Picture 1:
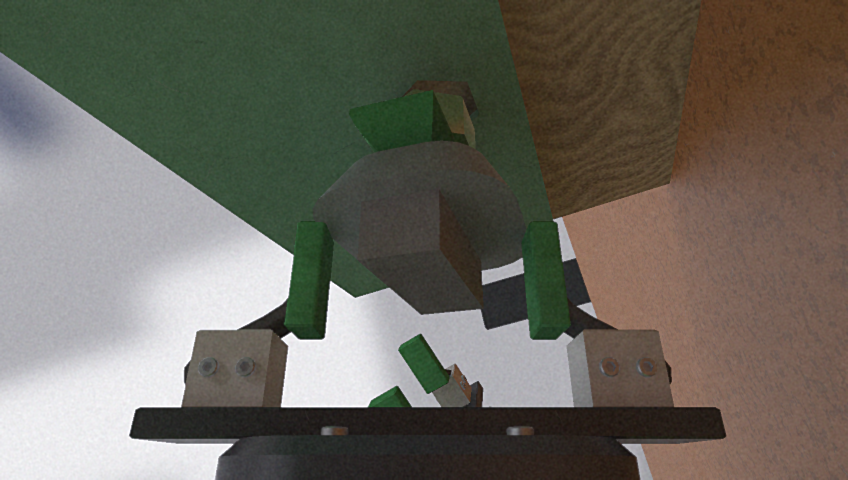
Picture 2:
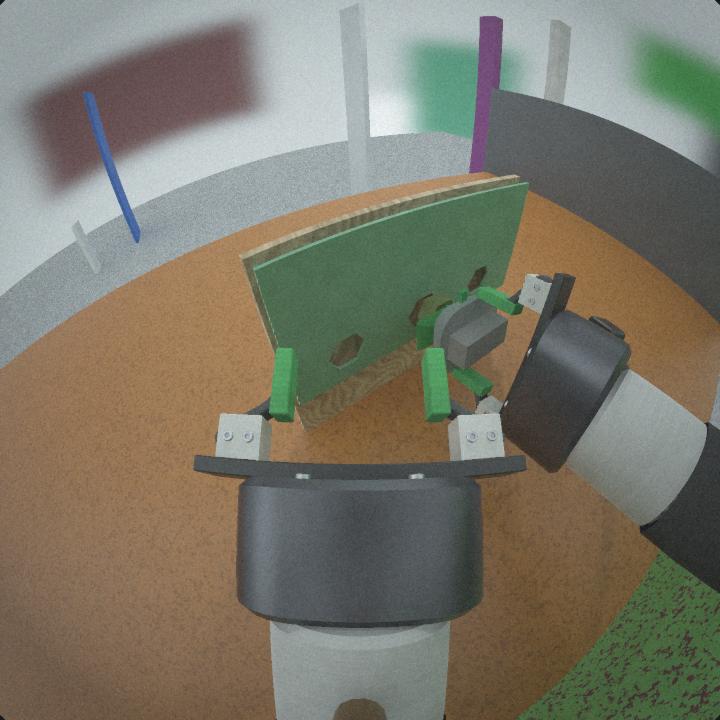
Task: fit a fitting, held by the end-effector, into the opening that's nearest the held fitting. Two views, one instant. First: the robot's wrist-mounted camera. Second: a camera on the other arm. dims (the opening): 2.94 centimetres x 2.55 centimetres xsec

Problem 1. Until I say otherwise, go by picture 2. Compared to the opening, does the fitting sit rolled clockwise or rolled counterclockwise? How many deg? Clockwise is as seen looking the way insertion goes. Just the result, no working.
clockwise, 1°
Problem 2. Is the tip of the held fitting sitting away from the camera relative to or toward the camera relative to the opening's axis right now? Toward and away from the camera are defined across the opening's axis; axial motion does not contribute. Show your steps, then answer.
Picture 2: tip at [430, 310], opening at [423, 310]
Picture 1: tip at [428, 119], opening at [434, 113]
Let g be the gap along the axis, d the offset away from picture 2's camera, and s the offset downward in picture 2
s ≈ -3.4 mm
In picture 2 it looks 4.3 mm out along the axis: 0.87 g + 0.5 d = 4.3
In picture 1 it looks 1.3 mm out along the axis: 0.73 g - 0.54 d + 0.43 s = 1.3
Solving: g = 4.4 mm, d = 0.9 mm
=> away
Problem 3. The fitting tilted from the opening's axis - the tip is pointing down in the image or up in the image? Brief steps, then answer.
Tip at [430, 310]
50 mm back along its center line: [484, 342]
If it were straight, that would be at [482, 351]
The difference has a component of 8.0 px up in the image
At about 1.53 px/mm, that's 8.0 / 1.53 = 5.2 mm
Its back end leans asin(5.2 / 50) = 6° that way, so its tip points down in the image
=> down
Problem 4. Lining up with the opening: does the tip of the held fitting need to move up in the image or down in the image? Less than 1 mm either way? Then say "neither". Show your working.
Tip at [430, 310], opening at [423, 310]
Gap along the axis ≈ 4.4 mm
Pushed straight in, it lands at [426, 306]
Its miss has a component of 4.6 px up in the image
Scale that way ≈ 1.35 px/mm
Offset = 4.6 / 1.35 = 3.4 mm
=> down
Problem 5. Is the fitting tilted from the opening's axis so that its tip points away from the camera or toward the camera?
away
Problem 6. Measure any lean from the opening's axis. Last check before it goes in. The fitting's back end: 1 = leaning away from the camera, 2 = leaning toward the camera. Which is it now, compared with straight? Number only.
2
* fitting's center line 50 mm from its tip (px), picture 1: [428, 277]
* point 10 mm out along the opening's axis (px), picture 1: [439, 138]
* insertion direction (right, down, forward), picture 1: [-0.16, -0.86, 0.49]
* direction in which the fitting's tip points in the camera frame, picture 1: [0.00, -0.90, 0.43]
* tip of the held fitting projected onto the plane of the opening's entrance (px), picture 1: [426, 108]
